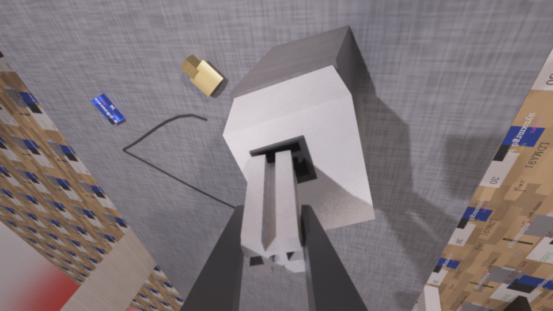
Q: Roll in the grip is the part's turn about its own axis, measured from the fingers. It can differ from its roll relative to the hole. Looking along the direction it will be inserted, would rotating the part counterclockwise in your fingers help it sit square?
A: No

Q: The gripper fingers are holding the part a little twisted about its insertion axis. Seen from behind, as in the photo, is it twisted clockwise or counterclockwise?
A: Counterclockwise

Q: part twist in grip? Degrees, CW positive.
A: -12°

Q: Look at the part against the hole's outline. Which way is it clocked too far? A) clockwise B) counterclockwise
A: A

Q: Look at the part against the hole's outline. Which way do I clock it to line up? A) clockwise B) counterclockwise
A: B

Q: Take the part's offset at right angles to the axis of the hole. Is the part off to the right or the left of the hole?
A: It's off to the left.

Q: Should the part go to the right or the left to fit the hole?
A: It should go to the right.

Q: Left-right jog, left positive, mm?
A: -5.2 mm
